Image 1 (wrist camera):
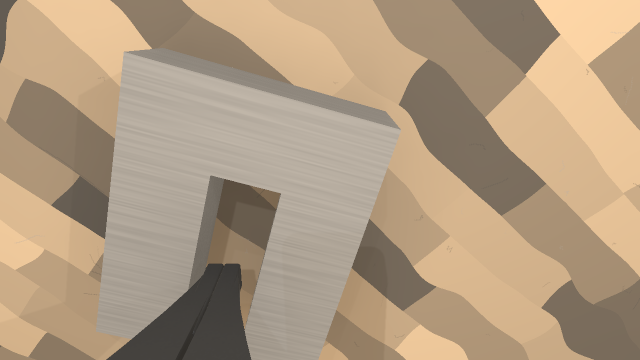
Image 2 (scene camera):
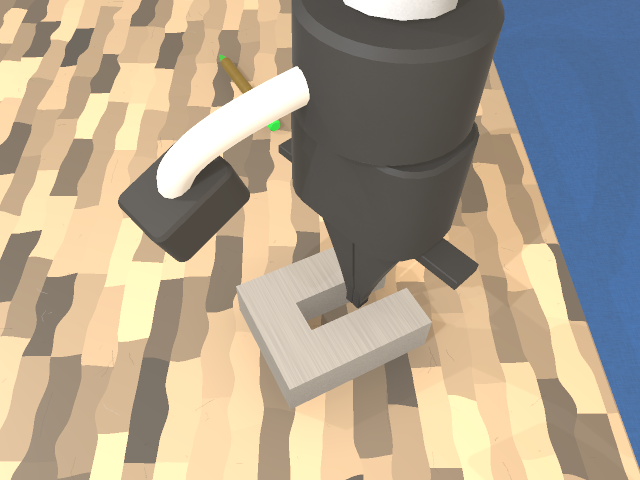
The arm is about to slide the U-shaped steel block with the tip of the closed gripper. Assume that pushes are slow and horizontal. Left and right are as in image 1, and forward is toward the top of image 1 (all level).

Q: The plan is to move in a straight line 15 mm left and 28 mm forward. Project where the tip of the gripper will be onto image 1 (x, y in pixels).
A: (168, 198)

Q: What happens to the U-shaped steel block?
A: It slides, and turns clockwise by about 25° (seen from above).
